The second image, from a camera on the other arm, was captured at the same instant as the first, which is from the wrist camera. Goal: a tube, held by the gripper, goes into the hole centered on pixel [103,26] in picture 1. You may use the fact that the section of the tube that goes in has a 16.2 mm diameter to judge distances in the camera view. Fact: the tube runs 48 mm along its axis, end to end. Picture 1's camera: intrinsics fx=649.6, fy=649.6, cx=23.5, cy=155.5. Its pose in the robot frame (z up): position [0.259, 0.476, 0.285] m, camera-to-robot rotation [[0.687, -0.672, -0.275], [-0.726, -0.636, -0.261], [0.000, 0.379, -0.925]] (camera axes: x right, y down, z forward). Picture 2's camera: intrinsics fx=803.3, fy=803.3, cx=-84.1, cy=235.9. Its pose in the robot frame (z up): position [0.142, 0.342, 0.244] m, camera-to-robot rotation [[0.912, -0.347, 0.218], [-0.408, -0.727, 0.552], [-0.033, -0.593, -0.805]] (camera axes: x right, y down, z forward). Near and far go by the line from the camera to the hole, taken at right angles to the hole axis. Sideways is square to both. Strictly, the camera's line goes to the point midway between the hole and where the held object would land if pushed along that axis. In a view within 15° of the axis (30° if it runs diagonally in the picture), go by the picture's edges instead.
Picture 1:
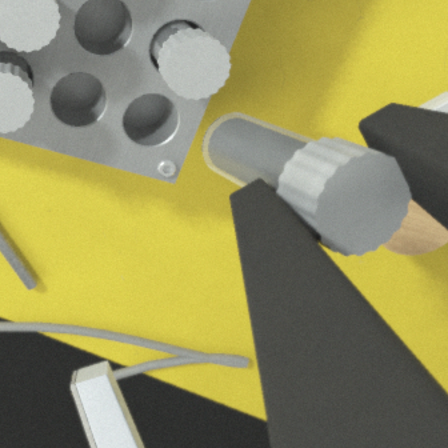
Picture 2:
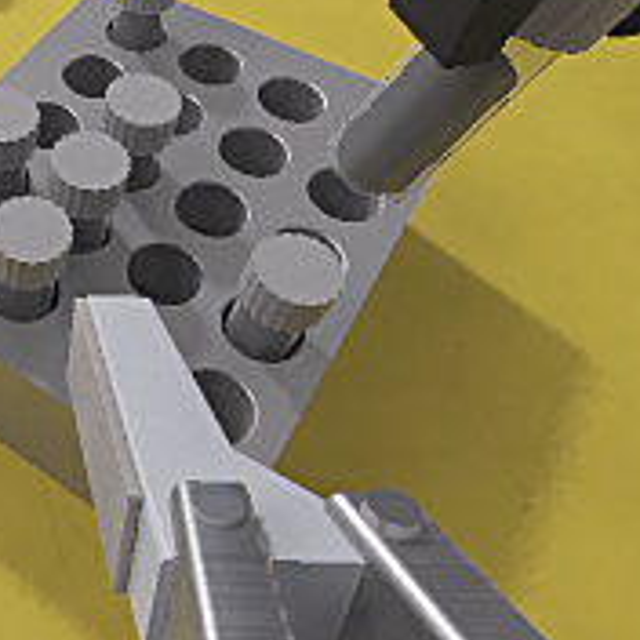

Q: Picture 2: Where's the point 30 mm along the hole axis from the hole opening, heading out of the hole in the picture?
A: x=192, y=202
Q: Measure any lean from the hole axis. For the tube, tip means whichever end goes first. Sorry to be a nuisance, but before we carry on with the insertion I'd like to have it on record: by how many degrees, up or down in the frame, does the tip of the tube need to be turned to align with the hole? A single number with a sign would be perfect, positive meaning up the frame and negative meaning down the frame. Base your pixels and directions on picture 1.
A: +7°
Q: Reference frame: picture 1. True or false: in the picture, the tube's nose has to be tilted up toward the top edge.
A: True
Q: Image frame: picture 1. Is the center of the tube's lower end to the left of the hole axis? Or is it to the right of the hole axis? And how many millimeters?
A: right, 24.8 mm
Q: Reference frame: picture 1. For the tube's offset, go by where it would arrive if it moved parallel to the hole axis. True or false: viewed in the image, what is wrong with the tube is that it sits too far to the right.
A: True
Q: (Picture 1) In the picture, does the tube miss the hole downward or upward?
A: It misses downward in the picture.
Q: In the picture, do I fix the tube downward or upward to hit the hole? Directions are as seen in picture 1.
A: Fix it upward in the picture.
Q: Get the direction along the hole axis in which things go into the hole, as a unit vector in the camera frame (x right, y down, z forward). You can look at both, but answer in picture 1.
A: [0.00, -0.38, 0.93]
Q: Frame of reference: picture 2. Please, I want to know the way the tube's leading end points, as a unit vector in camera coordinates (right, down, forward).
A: [-0.21, 0.60, 0.77]
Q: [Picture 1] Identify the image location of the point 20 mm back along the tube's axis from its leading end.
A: x=275, y=164
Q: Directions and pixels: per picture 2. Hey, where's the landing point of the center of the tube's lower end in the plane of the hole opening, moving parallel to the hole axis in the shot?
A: x=250, y=352
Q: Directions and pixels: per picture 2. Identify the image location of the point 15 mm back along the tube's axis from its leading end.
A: x=424, y=110
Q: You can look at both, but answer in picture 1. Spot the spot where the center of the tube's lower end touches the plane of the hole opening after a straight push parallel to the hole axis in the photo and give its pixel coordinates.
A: x=172, y=72
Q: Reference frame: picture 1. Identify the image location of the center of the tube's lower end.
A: x=229, y=143
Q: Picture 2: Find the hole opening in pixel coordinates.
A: x=164, y=272
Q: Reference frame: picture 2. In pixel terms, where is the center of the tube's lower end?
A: x=365, y=170
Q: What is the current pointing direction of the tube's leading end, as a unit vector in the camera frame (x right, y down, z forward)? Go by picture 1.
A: [-0.22, -0.26, 0.94]
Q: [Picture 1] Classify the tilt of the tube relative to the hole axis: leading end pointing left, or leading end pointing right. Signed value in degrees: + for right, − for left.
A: -13
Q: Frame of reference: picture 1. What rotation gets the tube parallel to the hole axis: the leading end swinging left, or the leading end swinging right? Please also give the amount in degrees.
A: right, 13 degrees
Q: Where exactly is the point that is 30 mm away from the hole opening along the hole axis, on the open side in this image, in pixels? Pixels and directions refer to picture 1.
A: x=114, y=46
